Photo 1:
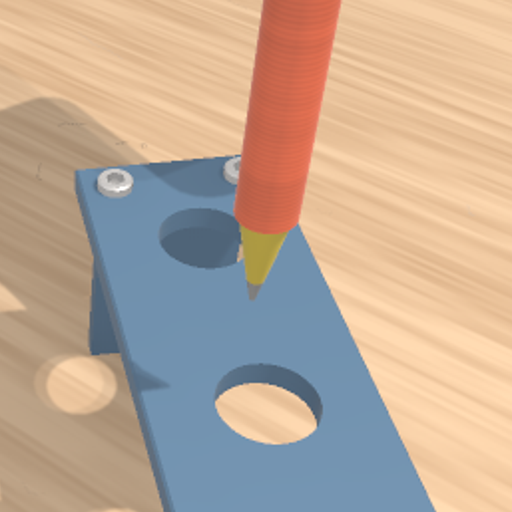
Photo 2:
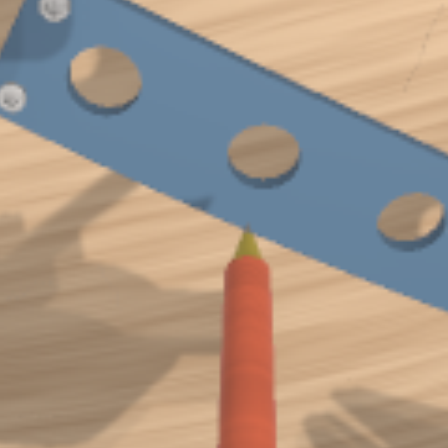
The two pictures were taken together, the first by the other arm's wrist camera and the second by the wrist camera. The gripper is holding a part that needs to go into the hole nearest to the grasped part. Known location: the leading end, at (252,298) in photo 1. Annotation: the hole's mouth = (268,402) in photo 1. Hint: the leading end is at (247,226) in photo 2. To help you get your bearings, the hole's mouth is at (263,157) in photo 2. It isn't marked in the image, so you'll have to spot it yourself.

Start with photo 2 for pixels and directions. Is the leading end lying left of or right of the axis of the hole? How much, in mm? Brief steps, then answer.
Leading end at (247,226), hole at (263,157)
Gap along the axis ≈ 18.9 mm
Pushed straight in, it lands at (247,172)
Its miss has a component of 16.7 px left
Scale that way ≈ 5.32 px/mm
Offset = 16.7 / 5.32 = 3.1 mm
Answer: 3.1 mm left
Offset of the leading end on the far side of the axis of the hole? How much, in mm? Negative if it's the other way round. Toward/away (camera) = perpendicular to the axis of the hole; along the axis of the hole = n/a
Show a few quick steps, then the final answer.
Photo 2: leading end at (247,226), hole at (263,157)
Photo 1: leading end at (252,298), hole at (268,402)
Let g be the gap along the axis, d the offset away from photo 2's camera, and s the offset to the right in photo 2
s ≈ -3.1 mm
In photo 2 it looks 11.8 mm out along the axis: 0.48 g + 0.88 d + 0.02 s = 11.8
In photo 1 it looks 11.9 mm out along the axis: 0.66 g - 0.61 d - 0.43 s = 11.9
Solving: g = 18.9 mm, d = 3.2 mm
Answer: 3.2
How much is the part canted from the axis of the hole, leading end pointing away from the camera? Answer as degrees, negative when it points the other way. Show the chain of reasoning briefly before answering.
Leading end at (247,226)
30 mm back along its center line: (247,339)
If it were straight, that would be at (247,336)
The difference has a component of 3.5 px farther from the camera
At about 5.21 px/mm, that's 3.5 / 5.21 = 0.7 mm
Its back end leans asin(0.7 / 30) = 1° that way, so its leading end points closer to the camera
Answer: -1
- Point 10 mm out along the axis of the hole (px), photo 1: (279,351)
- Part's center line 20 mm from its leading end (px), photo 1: (273,171)
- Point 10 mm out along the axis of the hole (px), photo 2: (264,183)
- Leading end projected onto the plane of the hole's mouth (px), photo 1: (232,399)
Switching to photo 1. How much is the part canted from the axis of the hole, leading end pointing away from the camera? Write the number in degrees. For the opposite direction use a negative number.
1
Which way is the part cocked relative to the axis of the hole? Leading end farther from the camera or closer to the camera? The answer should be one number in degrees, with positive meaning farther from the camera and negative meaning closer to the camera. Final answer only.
1
